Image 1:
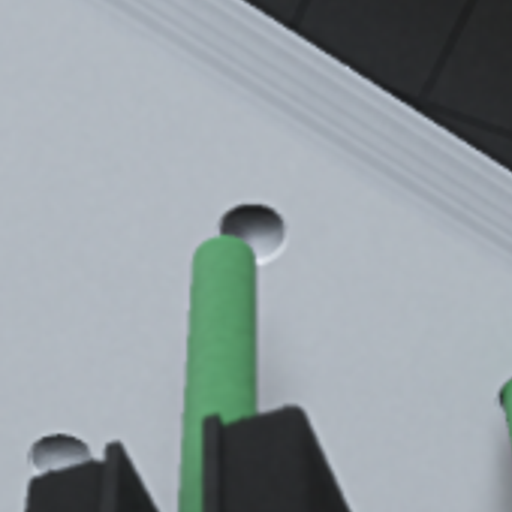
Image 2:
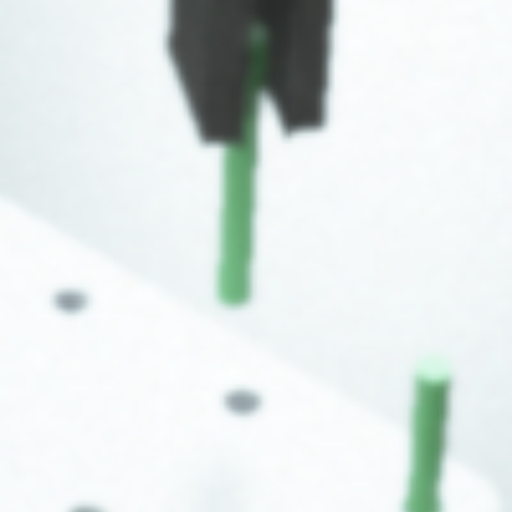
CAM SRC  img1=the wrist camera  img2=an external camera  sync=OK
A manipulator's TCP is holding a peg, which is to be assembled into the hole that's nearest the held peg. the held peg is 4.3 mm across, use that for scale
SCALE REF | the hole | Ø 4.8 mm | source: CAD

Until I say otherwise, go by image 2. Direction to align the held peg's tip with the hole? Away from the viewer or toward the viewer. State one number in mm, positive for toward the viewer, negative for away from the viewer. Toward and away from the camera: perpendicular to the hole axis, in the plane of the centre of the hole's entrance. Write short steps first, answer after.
Image 2: tip at [233, 297], hole at [242, 401]
Image 1: tip at [224, 263], hole at [252, 234]
Let g be the gap along the axis, d the offset away from image 2's camera, and s the offset to the right in image 2
s ≈ -1.4 mm
In image 2 it looks 11.8 mm out along the axis: 0.74 g + 0.67 d = 11.8
In image 1 it looks 2.0 mm out along the axis: 0.55 g - 0.84 d - 0.07 s = 2.0
Solving: g = 11.3 mm, d = 5.1 mm
Answer: 5.1

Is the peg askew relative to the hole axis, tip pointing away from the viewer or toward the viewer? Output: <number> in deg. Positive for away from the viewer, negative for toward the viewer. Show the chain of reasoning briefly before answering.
If it were straight, the peg would be seen about 50° from end-on
It's seen about 53° from end-on
Its rear end leans 53 - 50 = 3° away from the viewer, so its tip points toward the viewer
Answer: -3

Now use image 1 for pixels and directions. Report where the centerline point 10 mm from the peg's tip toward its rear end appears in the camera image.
[222, 347]

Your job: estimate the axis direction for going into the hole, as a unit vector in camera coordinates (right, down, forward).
[0.02, -0.51, 0.86]

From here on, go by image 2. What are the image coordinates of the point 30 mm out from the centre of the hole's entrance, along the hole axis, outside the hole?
[250, 198]

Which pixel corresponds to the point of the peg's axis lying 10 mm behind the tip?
[237, 226]

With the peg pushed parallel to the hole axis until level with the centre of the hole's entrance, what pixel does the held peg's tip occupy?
[231, 371]

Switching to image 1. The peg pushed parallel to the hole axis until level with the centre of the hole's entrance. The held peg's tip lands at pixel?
[227, 175]

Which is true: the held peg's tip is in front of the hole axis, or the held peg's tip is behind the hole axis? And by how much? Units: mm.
5.0 mm in front

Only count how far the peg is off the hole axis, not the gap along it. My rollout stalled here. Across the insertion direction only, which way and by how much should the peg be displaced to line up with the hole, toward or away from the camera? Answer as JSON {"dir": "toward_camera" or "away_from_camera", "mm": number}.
{"dir": "away_from_camera", "mm": 5.0}

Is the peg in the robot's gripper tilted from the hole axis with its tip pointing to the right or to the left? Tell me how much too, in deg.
0 degrees

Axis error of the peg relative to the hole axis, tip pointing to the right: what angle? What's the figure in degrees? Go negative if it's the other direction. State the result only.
0
